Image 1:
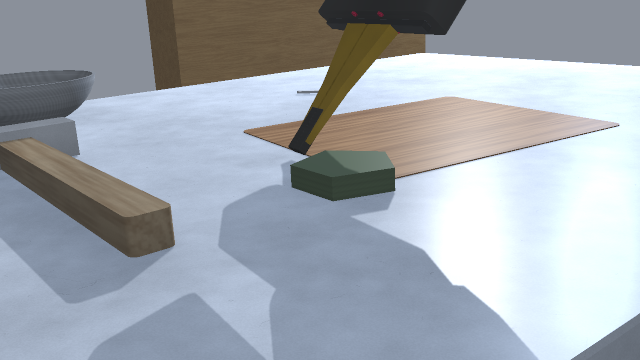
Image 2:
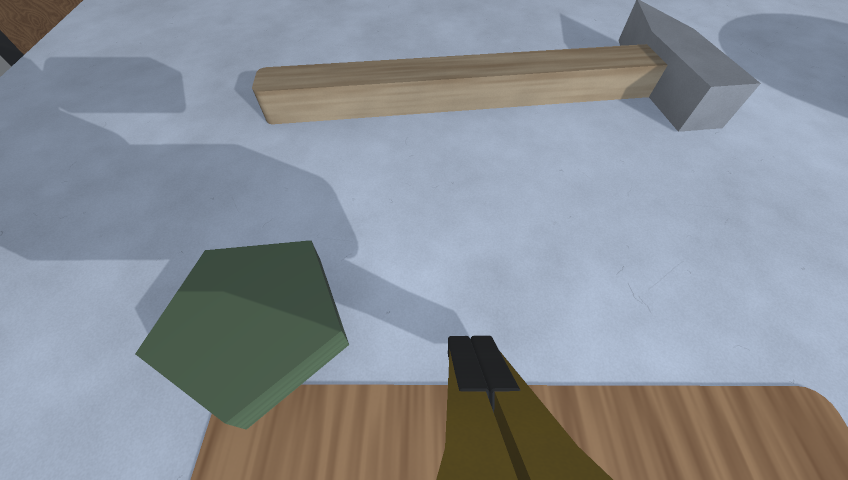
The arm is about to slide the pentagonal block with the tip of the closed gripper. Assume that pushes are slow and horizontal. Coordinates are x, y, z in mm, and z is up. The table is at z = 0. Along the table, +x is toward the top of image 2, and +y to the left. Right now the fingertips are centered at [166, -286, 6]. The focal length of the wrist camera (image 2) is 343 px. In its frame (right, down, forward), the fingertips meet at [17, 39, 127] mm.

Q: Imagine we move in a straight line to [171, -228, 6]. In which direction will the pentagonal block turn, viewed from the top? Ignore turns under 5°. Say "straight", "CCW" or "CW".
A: straight

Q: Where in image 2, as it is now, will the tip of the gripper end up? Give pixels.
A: [315, 333]
